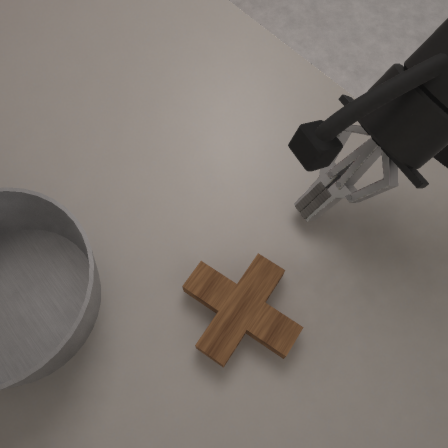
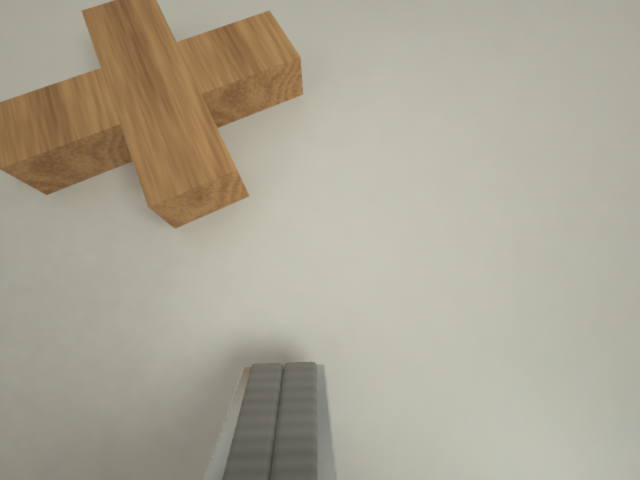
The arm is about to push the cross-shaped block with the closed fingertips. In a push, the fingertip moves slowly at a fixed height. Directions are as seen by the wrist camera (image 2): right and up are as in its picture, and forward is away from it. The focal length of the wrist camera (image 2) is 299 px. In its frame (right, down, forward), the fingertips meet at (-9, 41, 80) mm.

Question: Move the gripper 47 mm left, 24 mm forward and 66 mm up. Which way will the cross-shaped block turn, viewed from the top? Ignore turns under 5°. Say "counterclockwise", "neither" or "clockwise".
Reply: clockwise

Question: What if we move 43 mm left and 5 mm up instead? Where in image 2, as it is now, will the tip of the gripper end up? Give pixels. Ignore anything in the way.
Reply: (126, 374)

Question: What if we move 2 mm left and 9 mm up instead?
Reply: (277, 357)

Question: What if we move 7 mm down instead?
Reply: (286, 417)

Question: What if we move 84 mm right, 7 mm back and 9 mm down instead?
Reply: (623, 439)

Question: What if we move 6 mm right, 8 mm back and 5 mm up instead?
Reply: (308, 386)
